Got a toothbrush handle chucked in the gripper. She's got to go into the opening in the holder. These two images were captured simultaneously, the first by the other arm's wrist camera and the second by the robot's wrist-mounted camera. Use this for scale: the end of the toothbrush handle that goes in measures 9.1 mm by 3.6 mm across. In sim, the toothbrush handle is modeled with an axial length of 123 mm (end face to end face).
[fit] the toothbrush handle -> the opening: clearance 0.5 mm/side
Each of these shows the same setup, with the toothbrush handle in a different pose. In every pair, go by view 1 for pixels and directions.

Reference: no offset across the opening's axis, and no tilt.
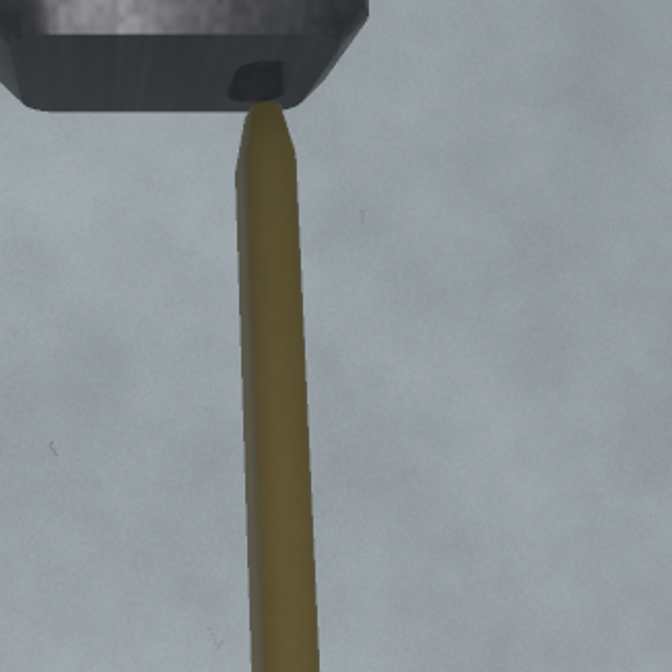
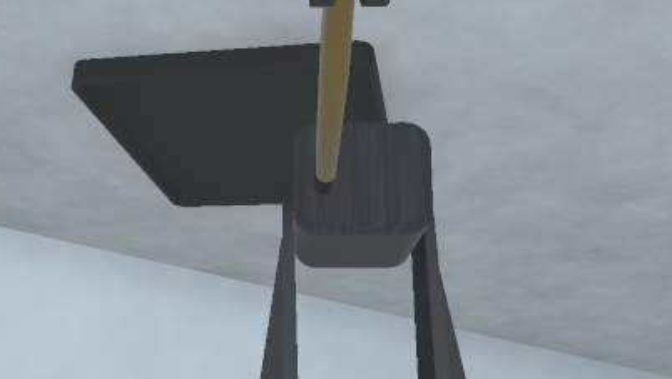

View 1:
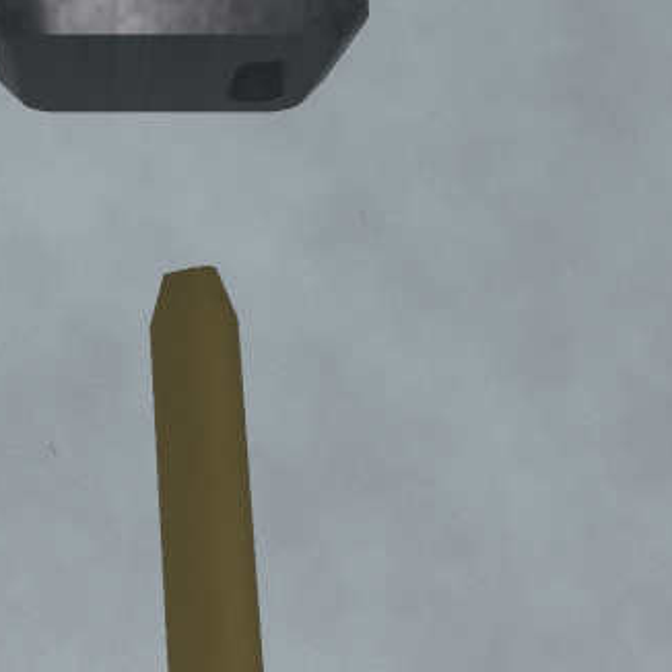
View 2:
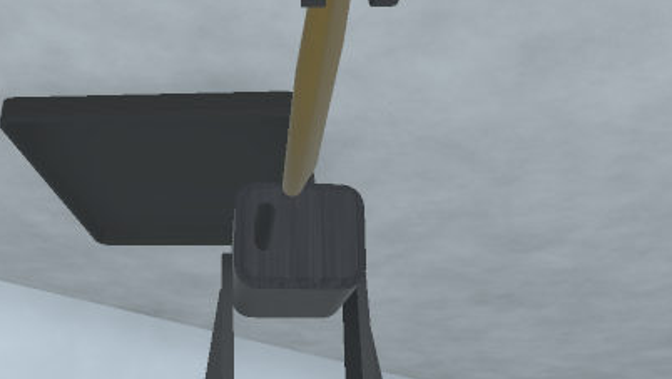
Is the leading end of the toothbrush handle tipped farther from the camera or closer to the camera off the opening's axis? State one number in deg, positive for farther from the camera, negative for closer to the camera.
0

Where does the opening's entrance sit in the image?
(261, 82)

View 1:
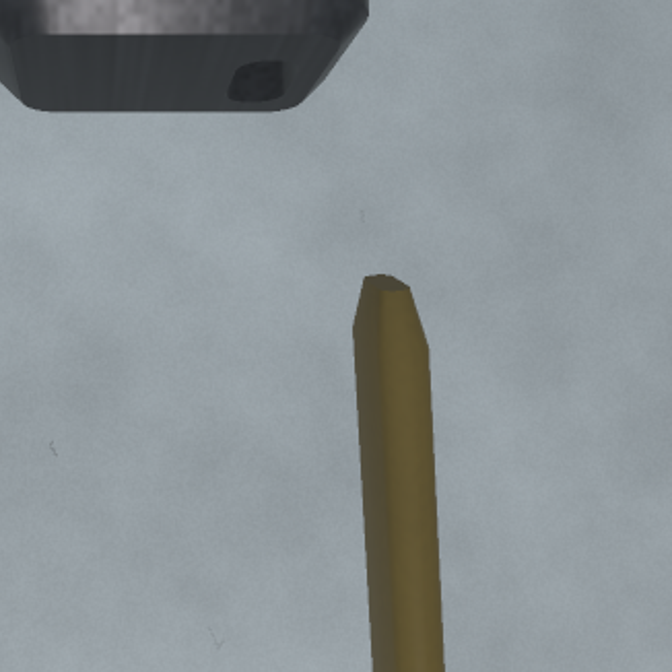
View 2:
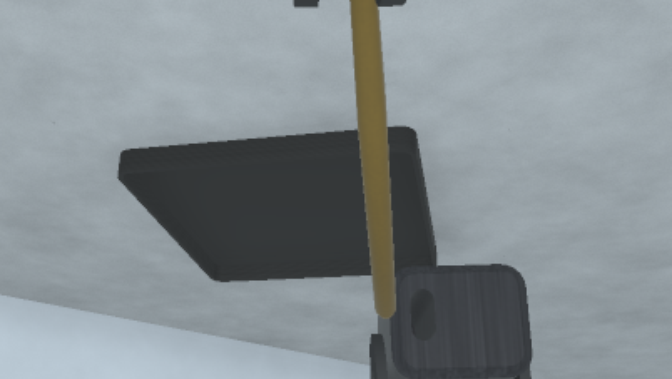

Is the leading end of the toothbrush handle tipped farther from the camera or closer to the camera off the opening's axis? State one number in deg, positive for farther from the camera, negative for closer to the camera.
-20

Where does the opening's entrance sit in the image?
(261, 82)

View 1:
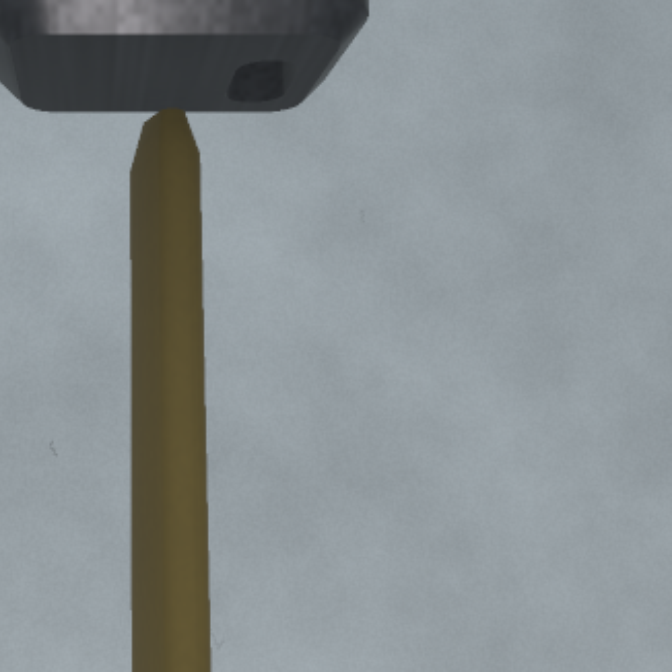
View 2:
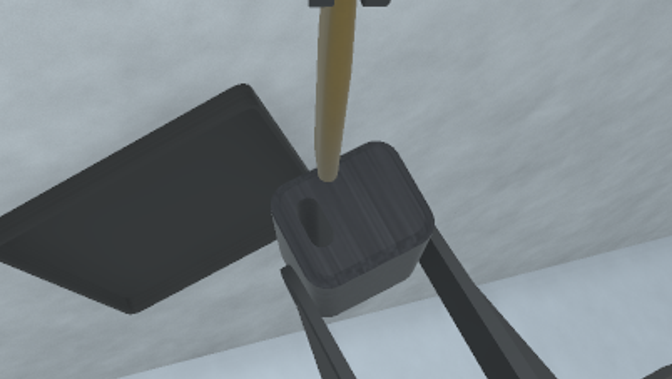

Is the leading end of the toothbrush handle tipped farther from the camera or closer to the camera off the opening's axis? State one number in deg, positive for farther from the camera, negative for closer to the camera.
2

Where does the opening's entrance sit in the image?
(261, 82)

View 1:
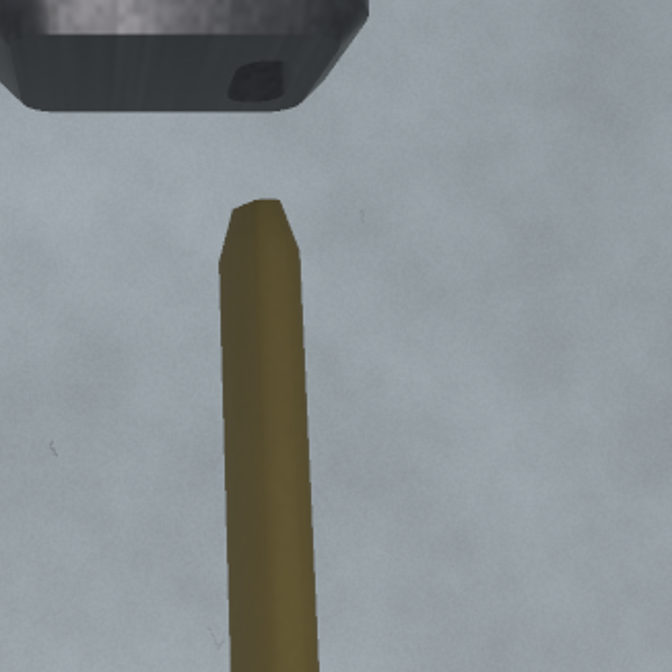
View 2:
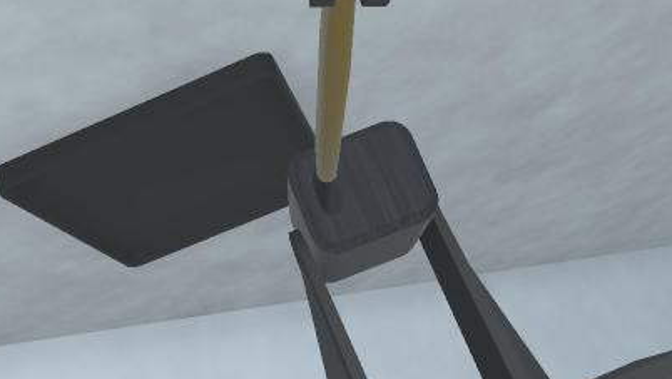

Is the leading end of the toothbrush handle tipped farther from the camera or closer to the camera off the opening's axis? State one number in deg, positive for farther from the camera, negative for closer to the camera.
0

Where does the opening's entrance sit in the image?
(261, 82)

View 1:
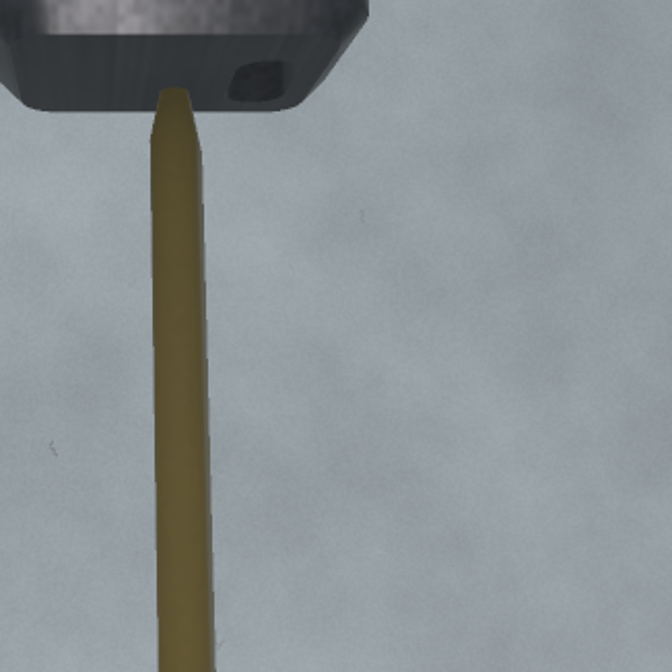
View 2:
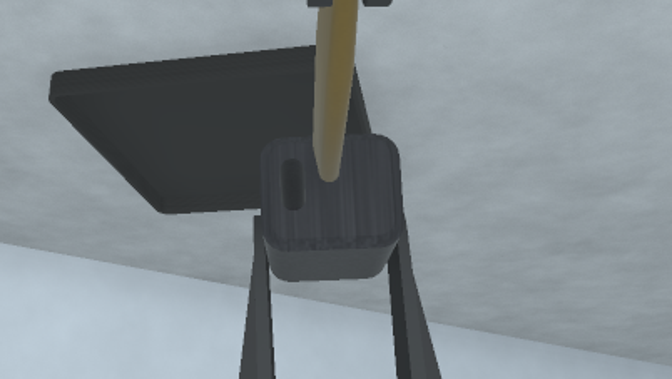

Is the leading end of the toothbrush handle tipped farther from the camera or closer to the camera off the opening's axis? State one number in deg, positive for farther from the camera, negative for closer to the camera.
0

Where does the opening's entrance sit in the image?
(261, 82)
